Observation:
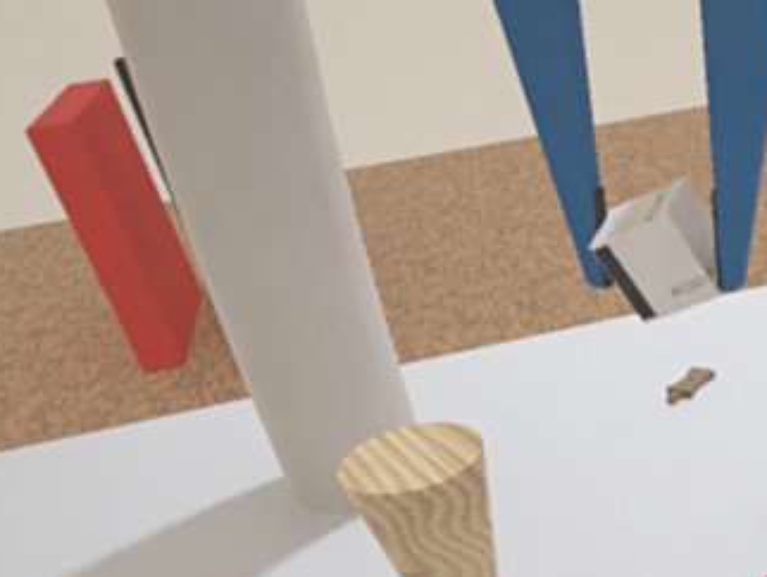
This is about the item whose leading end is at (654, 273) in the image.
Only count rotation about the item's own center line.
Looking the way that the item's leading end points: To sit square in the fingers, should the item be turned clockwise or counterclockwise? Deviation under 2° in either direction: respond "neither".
counterclockwise

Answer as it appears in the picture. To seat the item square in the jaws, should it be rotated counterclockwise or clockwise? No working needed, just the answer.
clockwise
